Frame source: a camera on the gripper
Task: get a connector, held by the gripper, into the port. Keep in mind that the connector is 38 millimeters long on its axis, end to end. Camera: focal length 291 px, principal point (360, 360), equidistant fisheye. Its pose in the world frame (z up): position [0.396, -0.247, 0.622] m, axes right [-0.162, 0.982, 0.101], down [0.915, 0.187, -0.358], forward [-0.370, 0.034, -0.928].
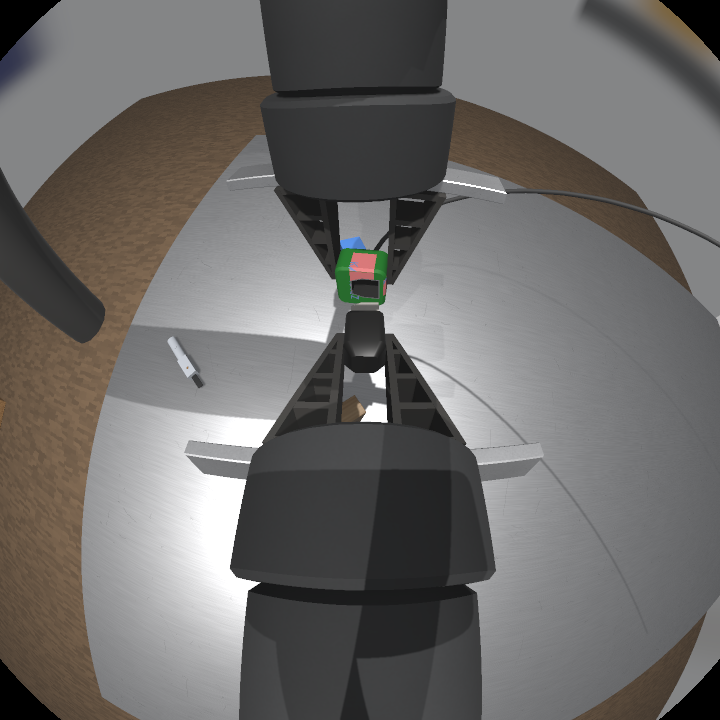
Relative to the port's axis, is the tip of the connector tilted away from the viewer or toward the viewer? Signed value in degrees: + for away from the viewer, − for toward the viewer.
20.3

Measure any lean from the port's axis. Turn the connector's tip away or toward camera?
toward

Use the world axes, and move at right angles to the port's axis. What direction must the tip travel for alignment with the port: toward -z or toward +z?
+z

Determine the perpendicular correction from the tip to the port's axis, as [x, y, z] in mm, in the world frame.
[-0.1, -2.2, 1.8]

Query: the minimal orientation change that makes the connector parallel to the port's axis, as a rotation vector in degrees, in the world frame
[0, 20, -5]

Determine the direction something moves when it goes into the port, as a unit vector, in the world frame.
[-1.00, 0.00, -0.08]

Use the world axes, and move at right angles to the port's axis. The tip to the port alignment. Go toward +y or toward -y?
-y

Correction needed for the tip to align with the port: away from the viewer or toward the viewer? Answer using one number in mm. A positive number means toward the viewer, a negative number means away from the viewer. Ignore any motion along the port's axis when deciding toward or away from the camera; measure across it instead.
1.8

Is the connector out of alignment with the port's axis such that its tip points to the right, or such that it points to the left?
left
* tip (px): (364, 313)
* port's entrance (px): (365, 288)
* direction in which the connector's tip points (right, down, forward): [0.01, -0.69, 0.72]
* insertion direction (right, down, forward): [0.15, -0.88, 0.44]
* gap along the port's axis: 15.0 mm
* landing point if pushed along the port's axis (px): (368, 291)
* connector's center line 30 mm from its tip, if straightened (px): (355, 364)
